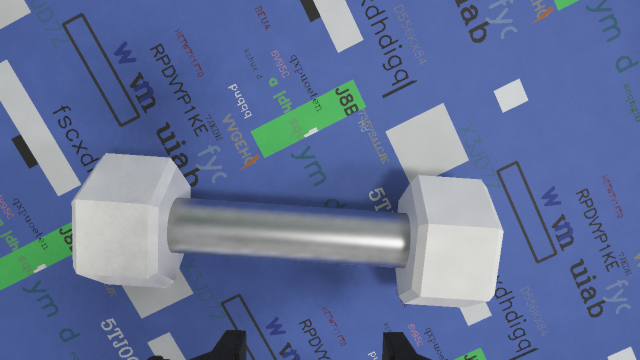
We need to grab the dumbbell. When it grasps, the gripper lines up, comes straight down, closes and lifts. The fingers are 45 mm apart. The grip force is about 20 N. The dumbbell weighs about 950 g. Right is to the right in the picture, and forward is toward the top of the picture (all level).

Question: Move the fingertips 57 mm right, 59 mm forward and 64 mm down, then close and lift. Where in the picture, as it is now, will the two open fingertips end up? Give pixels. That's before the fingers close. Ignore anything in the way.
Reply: [391, 155] and [491, 157]

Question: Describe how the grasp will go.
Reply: A finger catches its edge, and pushes it aside.

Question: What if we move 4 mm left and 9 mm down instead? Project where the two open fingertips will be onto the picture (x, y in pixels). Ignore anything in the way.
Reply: [239, 339] and [367, 341]

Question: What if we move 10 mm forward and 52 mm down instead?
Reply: [264, 268] and [366, 270]

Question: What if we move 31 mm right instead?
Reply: [340, 354] and [475, 356]

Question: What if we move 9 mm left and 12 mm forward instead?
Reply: [217, 320] and [354, 322]
